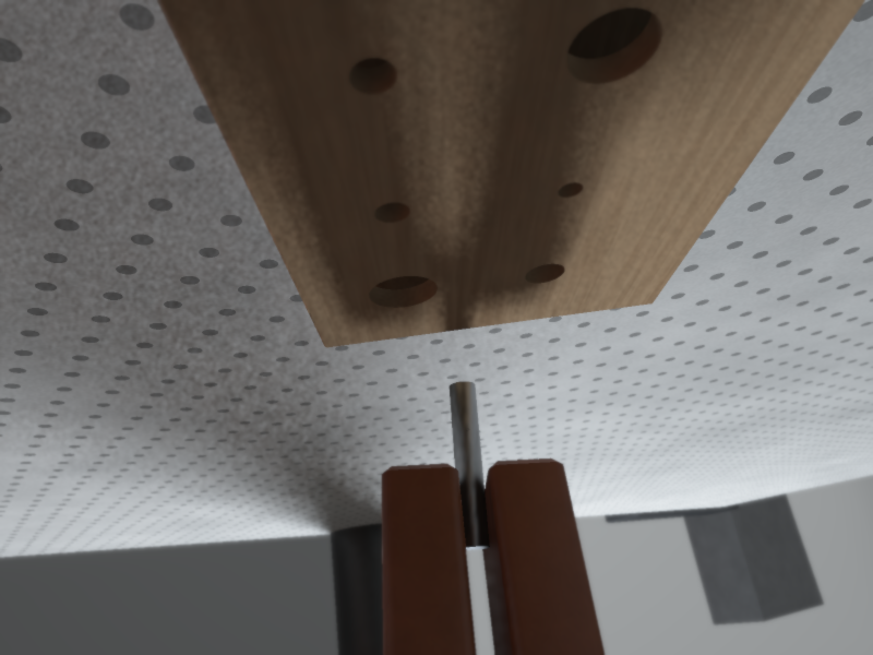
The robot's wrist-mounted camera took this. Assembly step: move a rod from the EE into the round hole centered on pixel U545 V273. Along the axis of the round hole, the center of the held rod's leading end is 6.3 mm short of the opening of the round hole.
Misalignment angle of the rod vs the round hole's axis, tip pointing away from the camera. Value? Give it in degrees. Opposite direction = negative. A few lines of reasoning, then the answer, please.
Tip at (462, 385)
20 mm back along its center line: (471, 503)
If it were straight, that would be at (481, 503)
The difference has a component of 0.9 px towards the camera
At about 0.94 px/mm, that's 0.9 / 0.94 = 1.0 mm
Its tail end leans asin(1.0 / 20) = 3° that way, so its tip points away from the camera
Answer: 3
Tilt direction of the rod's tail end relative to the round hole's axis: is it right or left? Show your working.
Tip at (462, 385)
20 mm back along its center line: (471, 503)
If it were straight, that would be at (481, 503)
The difference has a component of 9.2 px left
At about 6.2 px/mm, that's 9.2 / 6.2 = 1.5 mm
Its tail end leans asin(1.5 / 20) = 4° that way, so its tip points right
Answer: left
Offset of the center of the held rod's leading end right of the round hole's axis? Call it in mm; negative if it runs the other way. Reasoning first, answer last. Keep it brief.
Tip at (462, 385), round hole at (545, 273)
Gap along the axis ≈ 6.3 mm
Pushed straight in, it lands at (456, 352)
Its miss has a component of 100.1 px left
Scale that way ≈ 6.34 px/mm
Offset = 100.1 / 6.34 = 15.8 mm
Answer: -15.8
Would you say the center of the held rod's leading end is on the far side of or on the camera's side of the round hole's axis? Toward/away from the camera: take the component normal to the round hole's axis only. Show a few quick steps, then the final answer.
Tip at (462, 385), round hole at (545, 273)
Gap along the axis ≈ 6.3 mm
Pushed straight in, it lands at (456, 352)
Its miss has a component of 59.7 px away from the camera
Scale that way ≈ 2.44 px/mm
Offset = 59.7 / 2.44 = 24.5 mm
Answer: far side
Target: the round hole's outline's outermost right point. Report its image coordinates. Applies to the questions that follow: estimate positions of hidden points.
(564, 269)
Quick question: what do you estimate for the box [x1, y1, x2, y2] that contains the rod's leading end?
[449, 381, 475, 390]
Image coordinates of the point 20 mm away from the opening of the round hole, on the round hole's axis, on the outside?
(577, 411)
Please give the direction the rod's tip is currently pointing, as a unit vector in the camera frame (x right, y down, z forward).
[-0.06, -0.91, 0.42]
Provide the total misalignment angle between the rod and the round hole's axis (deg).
5
